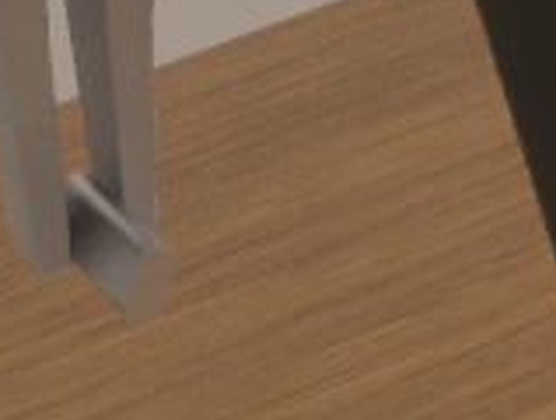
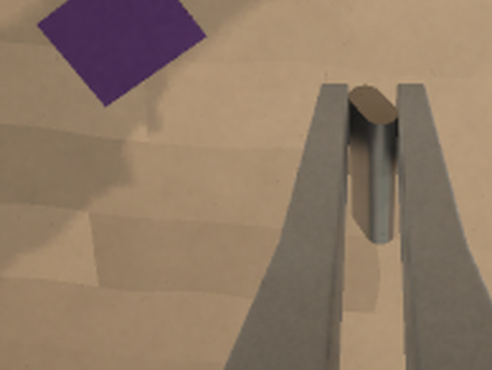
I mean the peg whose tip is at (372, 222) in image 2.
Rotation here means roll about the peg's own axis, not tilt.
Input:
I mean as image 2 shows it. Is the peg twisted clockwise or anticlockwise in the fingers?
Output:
Anticlockwise
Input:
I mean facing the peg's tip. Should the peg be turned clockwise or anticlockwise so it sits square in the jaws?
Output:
Anticlockwise
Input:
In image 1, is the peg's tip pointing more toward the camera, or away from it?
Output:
Toward
